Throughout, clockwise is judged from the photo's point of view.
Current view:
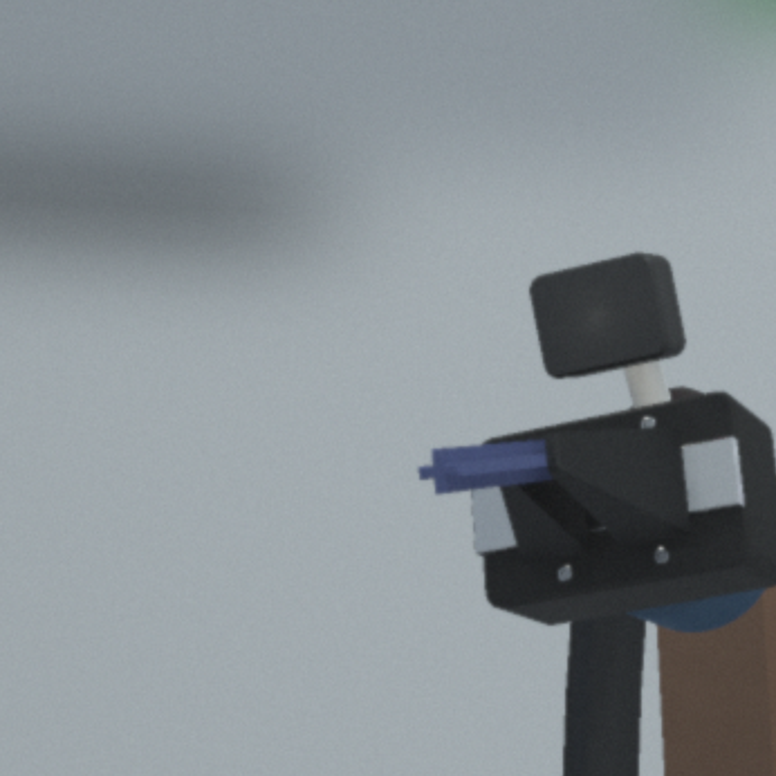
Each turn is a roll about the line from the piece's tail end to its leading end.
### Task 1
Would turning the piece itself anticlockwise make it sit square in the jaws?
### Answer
yes
